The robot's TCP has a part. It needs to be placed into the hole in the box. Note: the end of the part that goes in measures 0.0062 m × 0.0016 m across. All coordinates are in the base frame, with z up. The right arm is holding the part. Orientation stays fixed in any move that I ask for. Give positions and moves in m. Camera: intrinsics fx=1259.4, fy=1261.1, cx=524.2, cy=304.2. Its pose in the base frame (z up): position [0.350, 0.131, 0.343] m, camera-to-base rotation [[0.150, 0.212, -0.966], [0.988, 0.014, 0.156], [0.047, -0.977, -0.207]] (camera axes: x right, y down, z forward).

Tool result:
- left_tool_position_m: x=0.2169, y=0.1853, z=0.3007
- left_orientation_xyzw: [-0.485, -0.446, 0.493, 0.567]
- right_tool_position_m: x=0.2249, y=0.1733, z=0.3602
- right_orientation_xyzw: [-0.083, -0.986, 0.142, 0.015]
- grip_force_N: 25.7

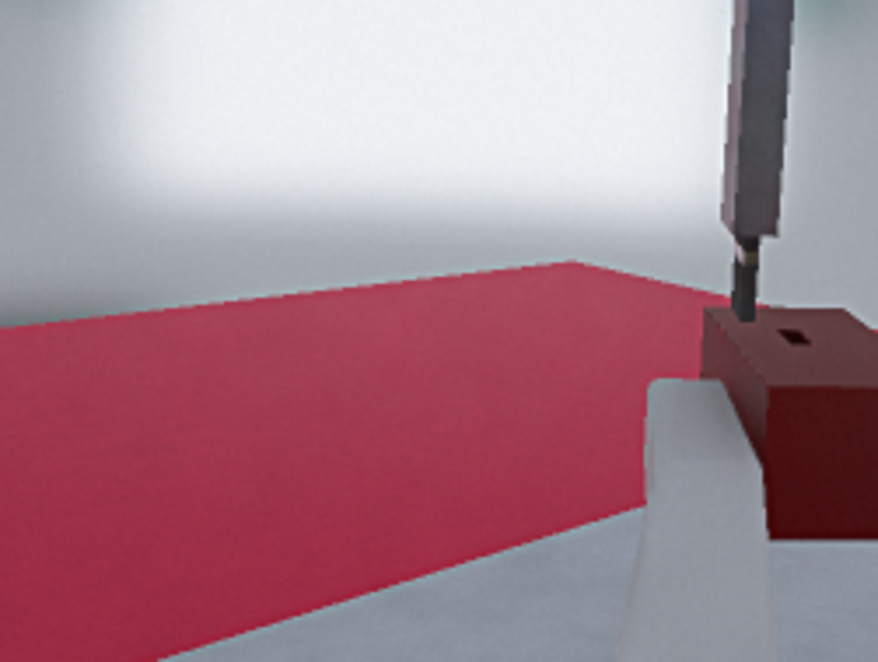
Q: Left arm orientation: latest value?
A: [-0.485, -0.446, 0.493, 0.567]
